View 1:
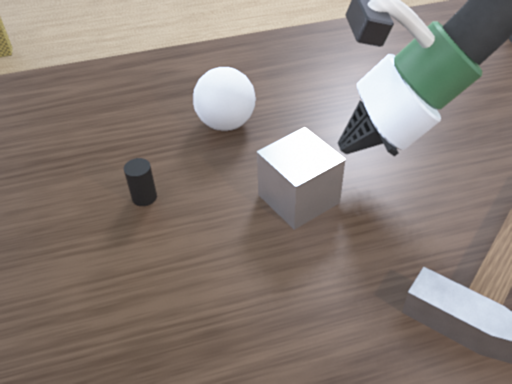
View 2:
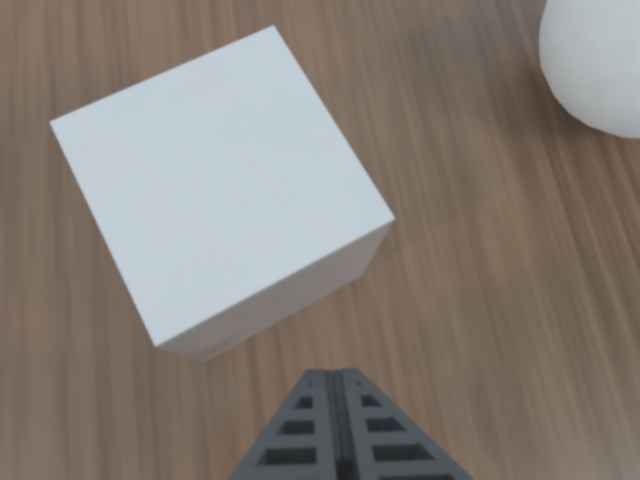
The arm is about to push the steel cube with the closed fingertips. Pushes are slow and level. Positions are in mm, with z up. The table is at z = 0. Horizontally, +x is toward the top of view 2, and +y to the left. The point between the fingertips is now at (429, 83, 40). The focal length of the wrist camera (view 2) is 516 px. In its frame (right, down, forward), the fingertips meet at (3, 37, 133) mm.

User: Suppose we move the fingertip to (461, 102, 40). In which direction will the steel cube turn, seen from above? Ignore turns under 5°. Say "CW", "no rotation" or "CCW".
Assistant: no rotation
